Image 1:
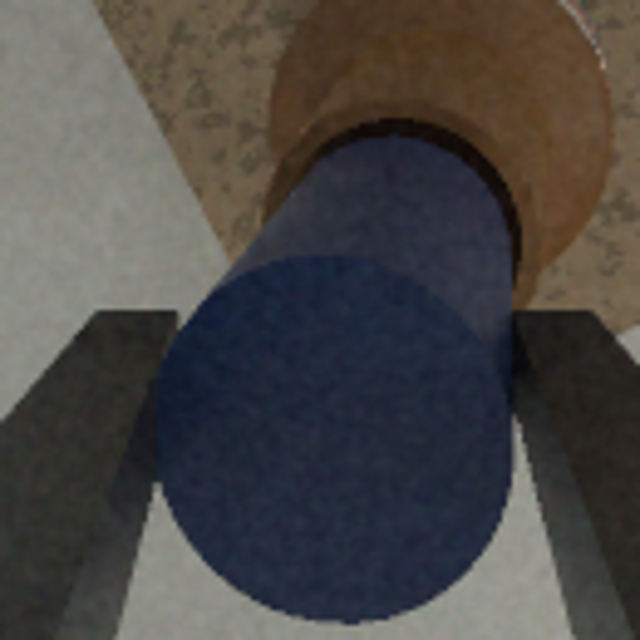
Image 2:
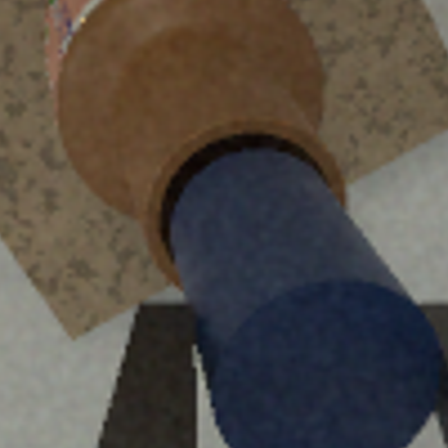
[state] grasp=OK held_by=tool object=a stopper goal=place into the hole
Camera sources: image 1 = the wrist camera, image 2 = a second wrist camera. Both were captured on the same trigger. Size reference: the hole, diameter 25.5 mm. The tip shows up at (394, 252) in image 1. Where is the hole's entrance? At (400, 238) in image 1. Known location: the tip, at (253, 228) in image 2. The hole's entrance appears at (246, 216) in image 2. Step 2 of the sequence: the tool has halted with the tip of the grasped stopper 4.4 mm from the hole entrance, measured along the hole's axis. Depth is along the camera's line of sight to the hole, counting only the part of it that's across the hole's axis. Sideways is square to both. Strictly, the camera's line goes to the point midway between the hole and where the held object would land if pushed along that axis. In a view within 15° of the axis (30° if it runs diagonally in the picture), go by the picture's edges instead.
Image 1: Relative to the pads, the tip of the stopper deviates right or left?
Right
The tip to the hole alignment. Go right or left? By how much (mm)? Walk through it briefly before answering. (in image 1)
Tip at (394, 252), hole at (400, 238)
Gap along the axis ≈ 4.4 mm
Pushed straight in, it lands at (398, 238)
Its miss has a component of 1.2 px left
Scale that way ≈ 9.58 px/mm
Offset = 1.2 / 9.58 = 0.1 mm
Final answer: Right, 0.1 mm
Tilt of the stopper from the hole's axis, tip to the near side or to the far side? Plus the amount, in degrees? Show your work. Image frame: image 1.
Tip at (394, 252)
30 mm back along its center line: (354, 366)
If it were straight, that would be at (354, 369)
The difference has a component of 2.3 px to the near side
At about 12.03 px/mm, that's 2.3 / 12.03 = 0.2 mm
Its back end leans asin(0.2 / 30) = 0° that way
Final answer: 0°
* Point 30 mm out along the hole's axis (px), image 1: (363, 348)
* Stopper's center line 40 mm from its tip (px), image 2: (321, 370)
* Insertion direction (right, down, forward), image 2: [-0.14, -0.43, 0.89]
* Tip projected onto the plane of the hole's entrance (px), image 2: (247, 216)
